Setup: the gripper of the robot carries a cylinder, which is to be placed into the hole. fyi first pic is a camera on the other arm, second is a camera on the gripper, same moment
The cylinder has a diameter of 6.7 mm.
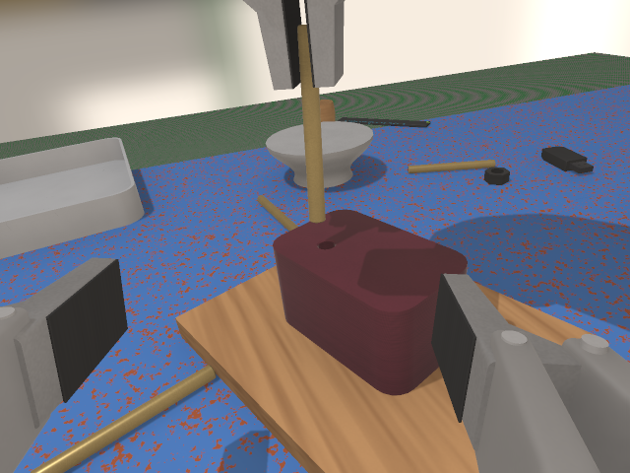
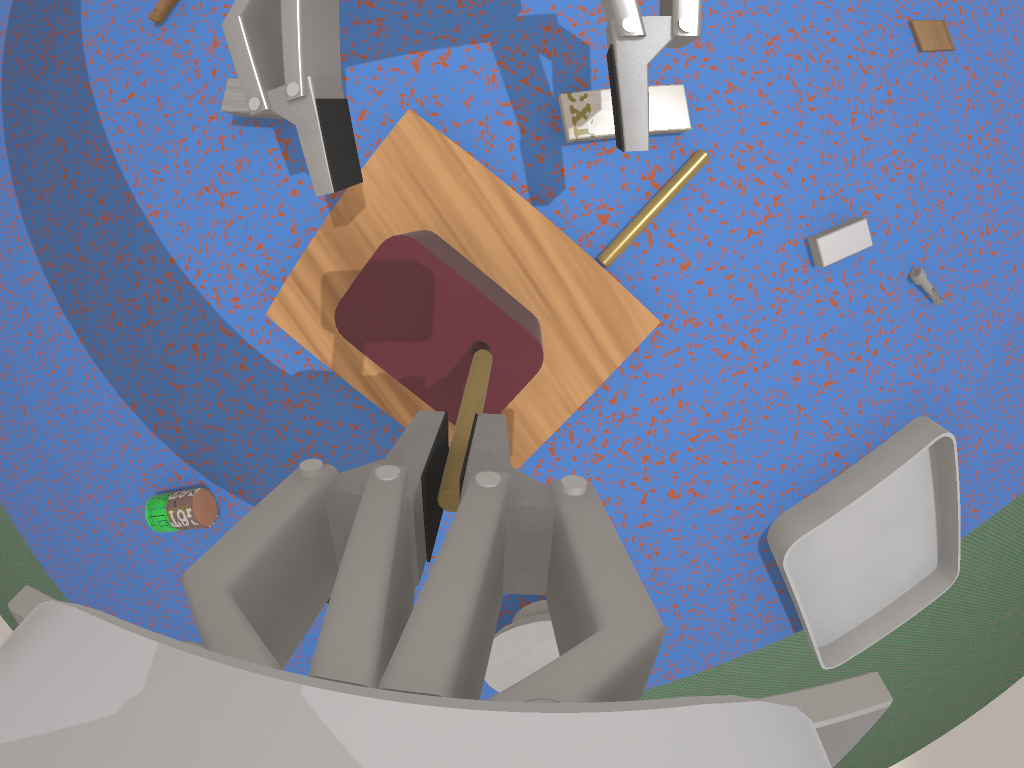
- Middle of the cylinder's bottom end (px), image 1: [317, 220]
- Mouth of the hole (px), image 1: [326, 244]
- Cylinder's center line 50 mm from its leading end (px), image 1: [310, 91]
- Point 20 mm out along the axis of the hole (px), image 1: [321, 201]
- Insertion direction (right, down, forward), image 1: [0.09, 0.86, 0.50]
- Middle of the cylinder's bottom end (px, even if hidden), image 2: [483, 357]
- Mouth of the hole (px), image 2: [479, 351]
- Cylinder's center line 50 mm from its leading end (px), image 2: [464, 444]
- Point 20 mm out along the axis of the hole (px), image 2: [474, 368]
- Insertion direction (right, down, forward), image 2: [0.03, -0.35, 0.94]
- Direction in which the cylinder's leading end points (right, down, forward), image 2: [0.05, -0.49, 0.87]
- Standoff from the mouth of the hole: 12 mm
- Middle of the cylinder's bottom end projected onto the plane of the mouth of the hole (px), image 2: [485, 347]
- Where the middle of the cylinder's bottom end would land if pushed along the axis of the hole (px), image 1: [320, 246]
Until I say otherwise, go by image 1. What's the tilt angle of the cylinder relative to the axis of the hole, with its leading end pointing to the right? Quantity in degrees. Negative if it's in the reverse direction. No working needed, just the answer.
-2.9
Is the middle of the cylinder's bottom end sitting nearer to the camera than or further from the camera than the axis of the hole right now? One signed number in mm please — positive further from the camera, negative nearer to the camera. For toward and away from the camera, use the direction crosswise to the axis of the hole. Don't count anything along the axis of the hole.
-1
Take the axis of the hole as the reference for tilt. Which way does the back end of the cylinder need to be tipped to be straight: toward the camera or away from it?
The back end needs to be tipped toward the camera.
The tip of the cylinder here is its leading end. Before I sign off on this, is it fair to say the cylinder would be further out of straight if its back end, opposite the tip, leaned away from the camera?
Yes
